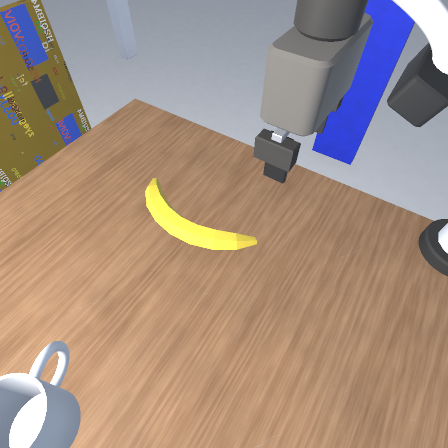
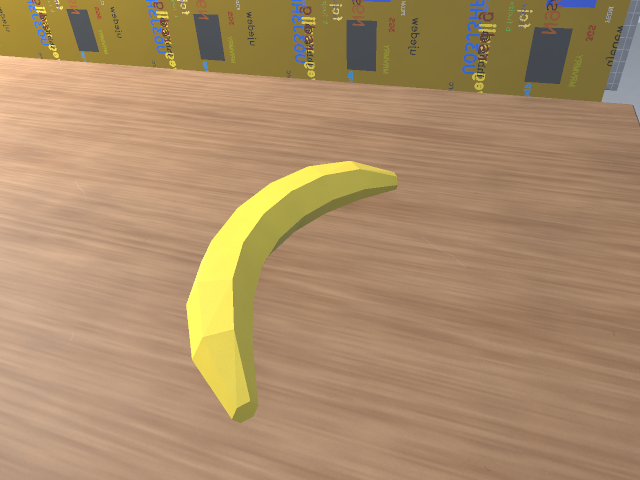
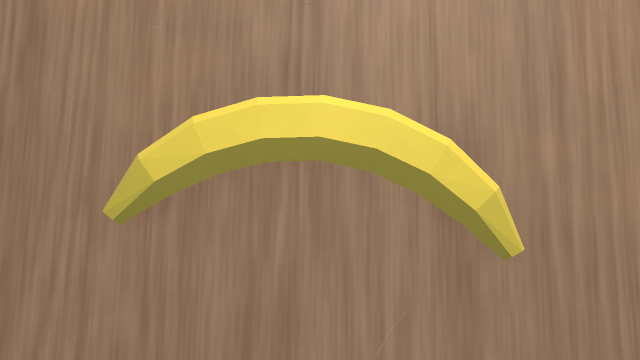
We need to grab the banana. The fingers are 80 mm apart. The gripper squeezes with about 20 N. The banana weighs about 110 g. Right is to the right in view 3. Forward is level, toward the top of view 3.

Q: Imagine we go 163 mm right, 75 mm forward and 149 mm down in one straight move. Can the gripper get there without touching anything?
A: No.
